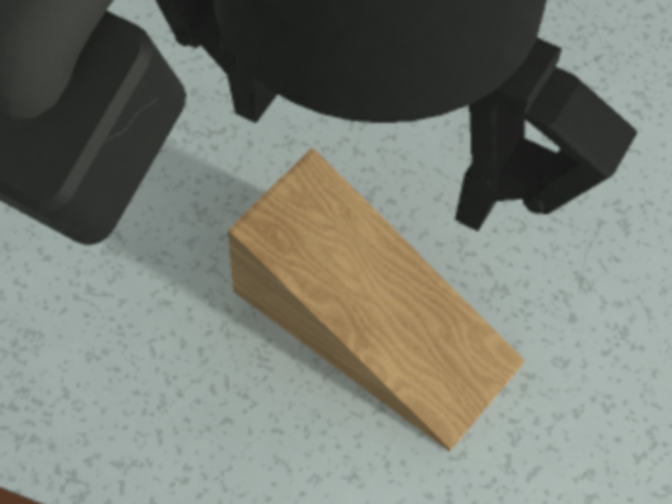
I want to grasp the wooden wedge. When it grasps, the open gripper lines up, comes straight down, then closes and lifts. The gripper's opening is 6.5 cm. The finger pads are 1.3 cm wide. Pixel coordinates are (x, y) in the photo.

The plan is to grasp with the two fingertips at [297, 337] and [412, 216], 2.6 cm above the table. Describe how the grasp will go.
It's held firmly, and lifts cleanly.
